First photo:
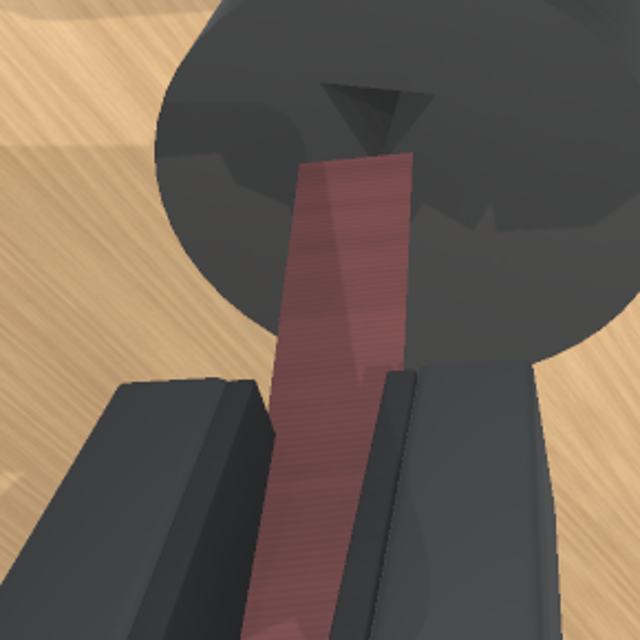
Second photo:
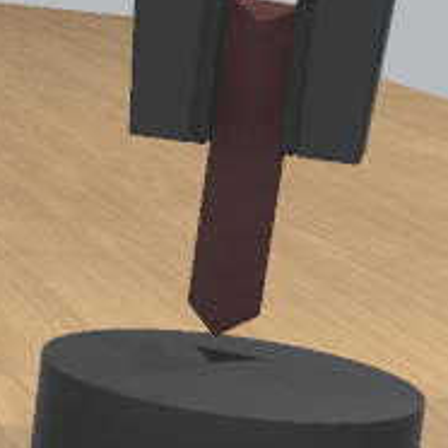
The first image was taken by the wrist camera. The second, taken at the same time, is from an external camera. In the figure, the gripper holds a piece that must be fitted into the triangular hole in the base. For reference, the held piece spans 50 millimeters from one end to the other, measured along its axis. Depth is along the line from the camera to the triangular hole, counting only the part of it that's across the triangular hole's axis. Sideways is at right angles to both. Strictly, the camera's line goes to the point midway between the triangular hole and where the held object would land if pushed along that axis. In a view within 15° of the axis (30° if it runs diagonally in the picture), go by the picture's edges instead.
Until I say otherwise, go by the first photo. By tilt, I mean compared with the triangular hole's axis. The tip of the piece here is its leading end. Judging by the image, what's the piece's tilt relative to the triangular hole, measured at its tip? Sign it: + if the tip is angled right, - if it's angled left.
-9.9°
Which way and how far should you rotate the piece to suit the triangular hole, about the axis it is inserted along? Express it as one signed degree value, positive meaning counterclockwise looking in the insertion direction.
-11.3°
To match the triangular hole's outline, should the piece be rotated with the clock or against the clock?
with
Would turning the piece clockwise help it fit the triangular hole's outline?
Yes.
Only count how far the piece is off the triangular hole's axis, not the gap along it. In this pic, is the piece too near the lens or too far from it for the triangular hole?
Too far
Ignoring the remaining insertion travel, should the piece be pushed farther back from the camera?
No.
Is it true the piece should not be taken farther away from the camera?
Yes
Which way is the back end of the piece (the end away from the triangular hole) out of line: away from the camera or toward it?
Away from the camera
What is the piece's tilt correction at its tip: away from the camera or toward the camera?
The tip needs 14.5° away from the camera.
